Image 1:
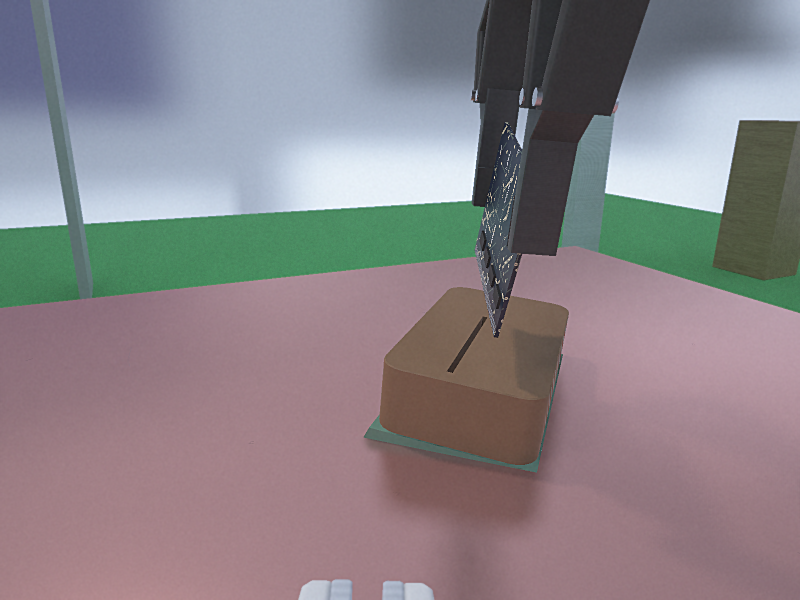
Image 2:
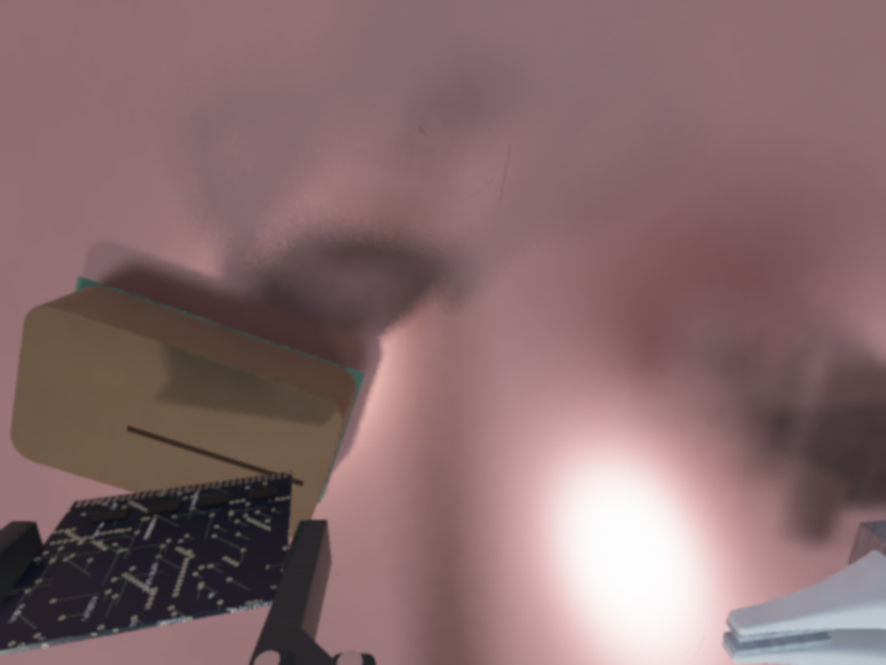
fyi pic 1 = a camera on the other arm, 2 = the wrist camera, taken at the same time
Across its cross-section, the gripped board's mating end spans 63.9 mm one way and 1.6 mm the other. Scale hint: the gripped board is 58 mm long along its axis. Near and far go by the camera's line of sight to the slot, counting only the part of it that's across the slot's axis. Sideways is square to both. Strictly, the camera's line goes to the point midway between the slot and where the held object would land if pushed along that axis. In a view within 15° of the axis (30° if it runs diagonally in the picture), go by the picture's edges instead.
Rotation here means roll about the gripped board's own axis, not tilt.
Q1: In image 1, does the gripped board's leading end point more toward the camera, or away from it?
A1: Away
